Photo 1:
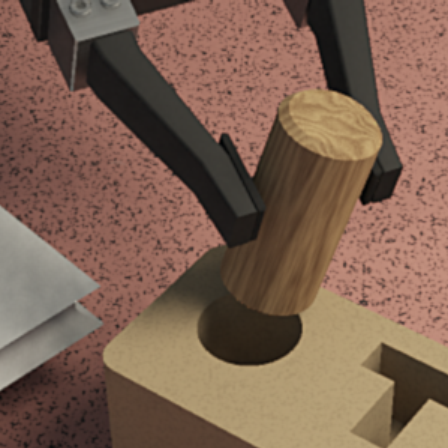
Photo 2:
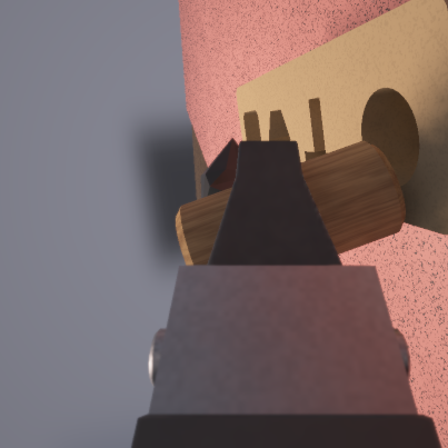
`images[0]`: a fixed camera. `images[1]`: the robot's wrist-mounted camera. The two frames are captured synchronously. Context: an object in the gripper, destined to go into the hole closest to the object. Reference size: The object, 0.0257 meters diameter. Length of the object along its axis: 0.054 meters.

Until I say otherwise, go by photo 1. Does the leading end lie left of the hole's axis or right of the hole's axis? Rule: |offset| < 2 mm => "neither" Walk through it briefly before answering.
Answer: Leading end at [266, 285], hole at [249, 327]
Gap along the axis ≈ 3.8 mm
Pushed straight in, it lands at [266, 296]
Its miss has a component of 16.5 px right
Scale that way ≈ 3.92 px/mm
Offset = 16.5 / 3.92 = 4.2 mm
So: Right

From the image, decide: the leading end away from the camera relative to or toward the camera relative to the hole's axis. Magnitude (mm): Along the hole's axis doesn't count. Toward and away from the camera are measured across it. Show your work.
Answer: Photo 1: leading end at [266, 285], hole at [249, 327]
Photo 2: leading end at [385, 184], hole at [387, 138]
Let g be the gap along the axis, d the offset away from photo 1's camera, and s the offset to the right in photo 1
s ≈ 4.2 mm
In photo 1 it looks 10.7 mm out along the axis: 0.71 g + 0.71 d = 10.7
In photo 2 it looks 2.1 mm out along the axis: 0.84 g - 0.27 d + 0.47 s = 2.1
Solving: g = 3.8 mm, d = 11.3 mm
So: Away, 11.3 mm

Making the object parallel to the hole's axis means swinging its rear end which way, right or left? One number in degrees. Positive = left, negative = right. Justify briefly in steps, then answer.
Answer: Leading end at [266, 285]
50 mm back along its center line: [327, 131]
If it were straight, that would be at [266, 130]
The difference has a component of 62.0 px right
At about 4.26 px/mm, that's 62.0 / 4.26 = 14.6 mm
Its rear end leans asin(14.6 / 50) = 17° that way, so its leading end points left
So: 17

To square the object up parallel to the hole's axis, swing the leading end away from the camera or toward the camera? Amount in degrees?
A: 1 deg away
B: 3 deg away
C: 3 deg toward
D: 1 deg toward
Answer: B
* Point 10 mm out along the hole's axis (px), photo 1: [249, 299]
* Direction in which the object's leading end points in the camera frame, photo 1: [-0.26, 0.68, 0.69]
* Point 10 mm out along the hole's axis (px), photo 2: [354, 143]
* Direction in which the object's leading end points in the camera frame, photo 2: [0.94, -0.34, 0.03]
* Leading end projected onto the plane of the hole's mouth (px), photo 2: [397, 181]

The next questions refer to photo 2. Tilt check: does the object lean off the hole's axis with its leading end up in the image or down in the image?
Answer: Up
